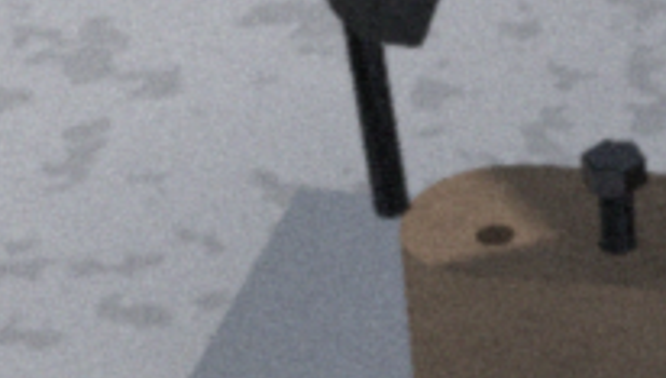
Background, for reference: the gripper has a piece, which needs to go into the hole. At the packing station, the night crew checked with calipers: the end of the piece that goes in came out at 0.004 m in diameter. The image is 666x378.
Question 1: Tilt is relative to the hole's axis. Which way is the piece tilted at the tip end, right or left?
Right
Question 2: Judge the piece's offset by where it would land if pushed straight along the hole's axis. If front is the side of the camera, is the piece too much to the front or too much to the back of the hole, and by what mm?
Too much to the front, 5.1 mm.
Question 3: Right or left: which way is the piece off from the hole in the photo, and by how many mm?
Left, 10.5 mm
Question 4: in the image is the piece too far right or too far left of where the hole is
too far left
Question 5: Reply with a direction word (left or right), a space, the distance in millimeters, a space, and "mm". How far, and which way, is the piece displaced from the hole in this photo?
left 10.5 mm
